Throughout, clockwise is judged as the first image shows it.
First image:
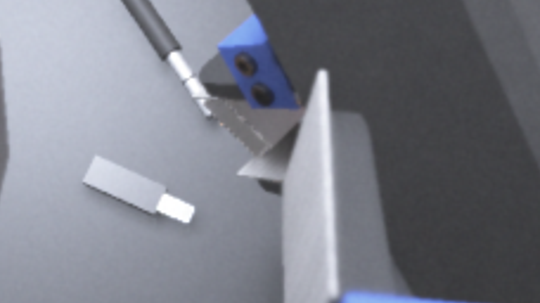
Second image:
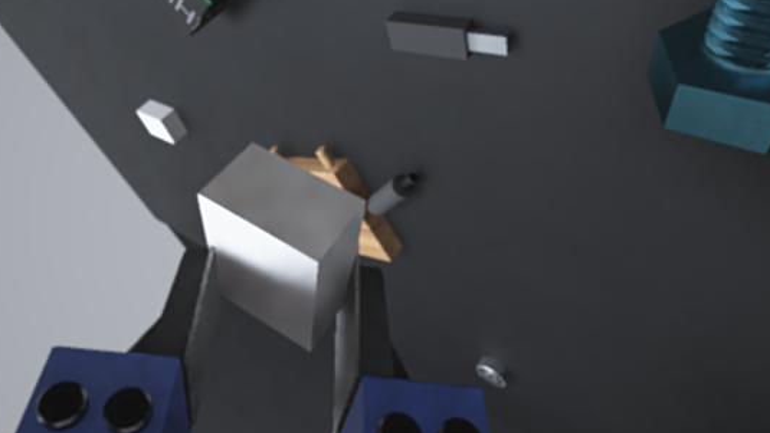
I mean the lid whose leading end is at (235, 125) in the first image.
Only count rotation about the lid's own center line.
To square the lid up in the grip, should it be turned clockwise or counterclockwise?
clockwise
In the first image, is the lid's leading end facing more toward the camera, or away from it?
toward
